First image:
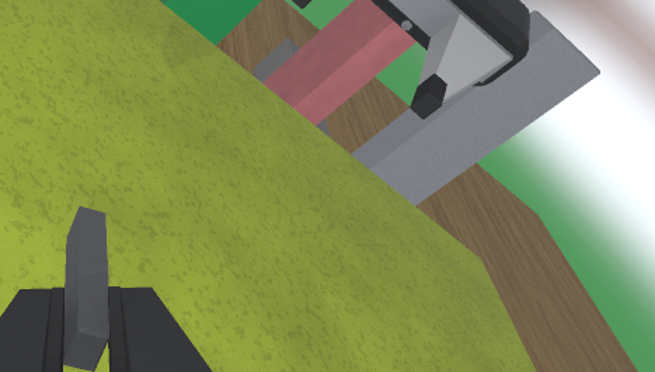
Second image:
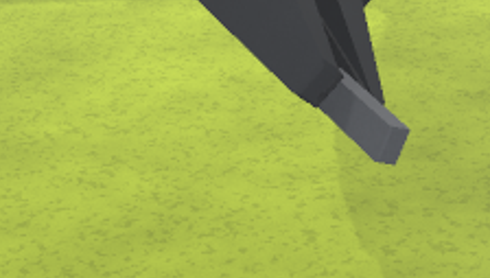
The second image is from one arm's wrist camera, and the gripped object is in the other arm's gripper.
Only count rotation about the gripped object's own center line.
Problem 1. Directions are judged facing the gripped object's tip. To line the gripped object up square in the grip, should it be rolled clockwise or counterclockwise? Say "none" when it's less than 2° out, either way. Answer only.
Clockwise
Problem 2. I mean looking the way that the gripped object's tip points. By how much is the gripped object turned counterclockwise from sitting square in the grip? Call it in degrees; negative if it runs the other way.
-19
